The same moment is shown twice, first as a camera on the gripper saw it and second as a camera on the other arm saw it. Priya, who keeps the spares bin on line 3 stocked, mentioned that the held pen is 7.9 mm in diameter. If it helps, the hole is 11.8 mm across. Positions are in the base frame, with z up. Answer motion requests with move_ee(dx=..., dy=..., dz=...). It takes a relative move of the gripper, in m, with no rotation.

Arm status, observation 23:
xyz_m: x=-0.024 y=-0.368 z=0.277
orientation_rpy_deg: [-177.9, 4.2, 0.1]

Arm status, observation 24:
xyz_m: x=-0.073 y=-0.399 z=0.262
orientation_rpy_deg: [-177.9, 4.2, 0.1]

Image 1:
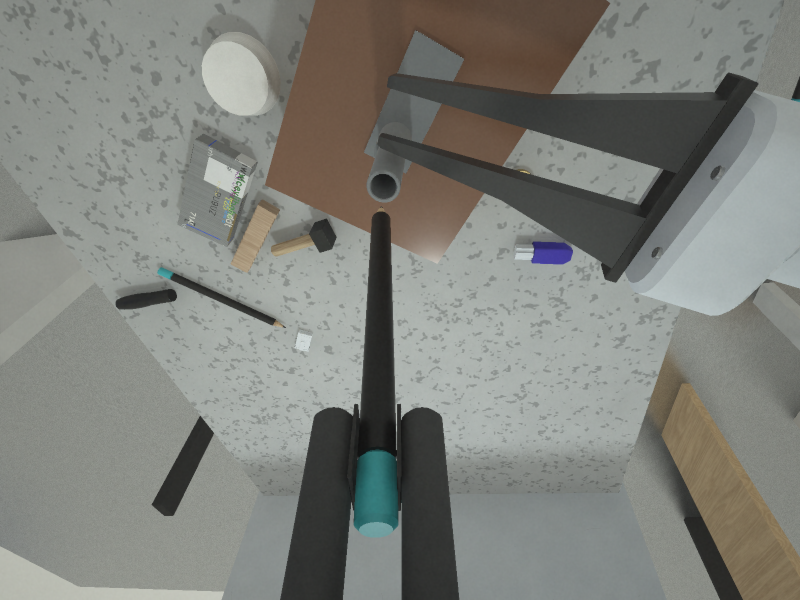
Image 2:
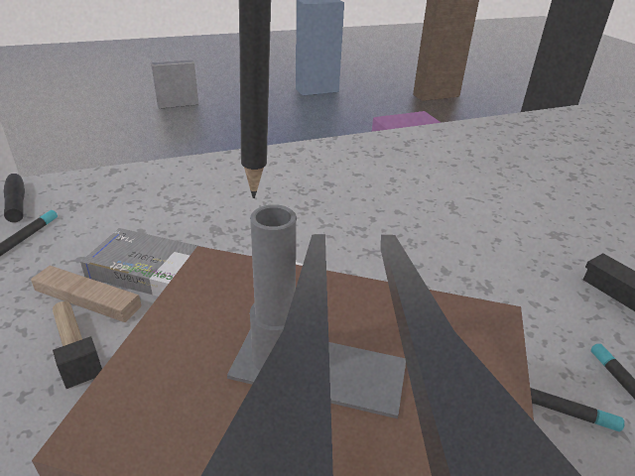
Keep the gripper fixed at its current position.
move_ee(dx=0.000, dy=0.000, dz=0.000)

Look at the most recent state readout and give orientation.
[-177.9, 4.2, 0.1]
